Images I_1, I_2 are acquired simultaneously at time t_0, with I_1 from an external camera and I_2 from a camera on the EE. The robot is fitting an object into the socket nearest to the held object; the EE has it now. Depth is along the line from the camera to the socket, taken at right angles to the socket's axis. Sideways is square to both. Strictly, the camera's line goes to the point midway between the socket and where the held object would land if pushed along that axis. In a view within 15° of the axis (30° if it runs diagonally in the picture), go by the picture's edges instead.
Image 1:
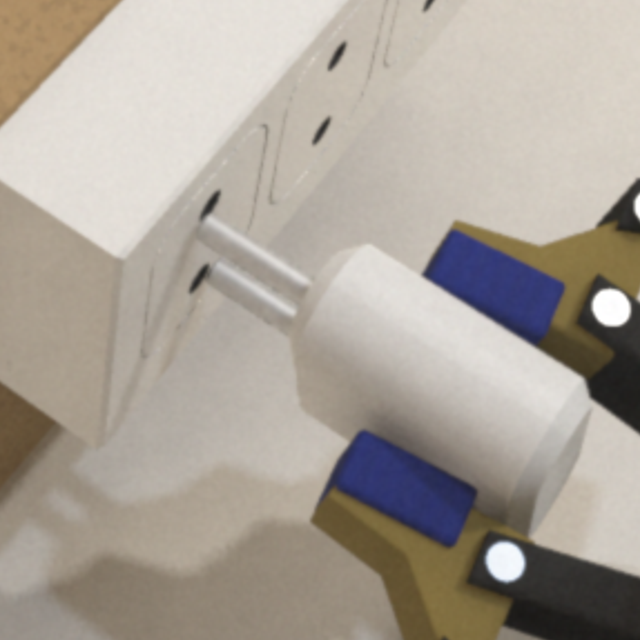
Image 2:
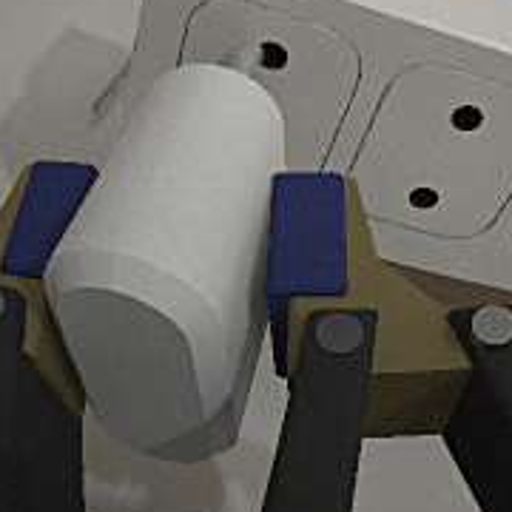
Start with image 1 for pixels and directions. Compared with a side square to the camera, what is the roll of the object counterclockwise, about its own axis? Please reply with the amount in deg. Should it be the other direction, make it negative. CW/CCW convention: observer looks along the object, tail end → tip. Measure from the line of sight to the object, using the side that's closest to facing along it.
-14
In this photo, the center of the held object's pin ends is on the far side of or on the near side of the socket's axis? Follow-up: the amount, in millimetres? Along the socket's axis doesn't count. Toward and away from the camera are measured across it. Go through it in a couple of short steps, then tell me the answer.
Image 1: tip at [208, 247], socket at [204, 243]
Image 2: tip at [252, 99], socket at [256, 101]
Let g be the gap along the axis, d the offset away from image 1's camera, and s the offset downward in image 1
s ≈ 0.3 mm
In image 1 it looks 0.7 mm out along the axis: 0.97 g + 0.24 d = 0.7
In image 2 it looks -0.8 mm across the axis (right is positive): 0.52 d - 0.85 s = -0.8
Solving: g = 1.0 mm, d = -1.0 mm
So: near side, 1.0 mm
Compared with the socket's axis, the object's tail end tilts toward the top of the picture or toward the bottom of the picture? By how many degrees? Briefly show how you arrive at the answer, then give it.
Tip at [208, 247]
50 mm back along its center line: [521, 451]
If it were straight, that would be at [521, 451]
The difference has a component of 0.0 px toward the bottom of the picture
At about 7.66 px/mm, that's 0.0 / 7.66 = 0.0 mm
Its tail end leans asin(0.0 / 50) = 0° that way
So: 0°
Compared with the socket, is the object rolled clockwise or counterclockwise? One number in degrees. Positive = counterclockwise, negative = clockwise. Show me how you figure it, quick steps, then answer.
Across its tip, its midline runs from [199, 259] to [216, 235]
Matched to the socket, that would run from [199, 257] to [216, 237]
So it's rolled about 16° counterclockwise
So: 16
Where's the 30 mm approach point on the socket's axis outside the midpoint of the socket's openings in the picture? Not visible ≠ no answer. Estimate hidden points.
[386, 361]
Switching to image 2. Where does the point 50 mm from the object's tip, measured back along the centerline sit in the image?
[155, 351]
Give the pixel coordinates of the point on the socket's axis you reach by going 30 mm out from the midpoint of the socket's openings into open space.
[208, 230]
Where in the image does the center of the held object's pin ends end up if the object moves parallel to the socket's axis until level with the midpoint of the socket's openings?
[253, 96]
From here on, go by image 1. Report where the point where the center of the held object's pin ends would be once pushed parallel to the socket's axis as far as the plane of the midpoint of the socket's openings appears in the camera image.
[202, 243]
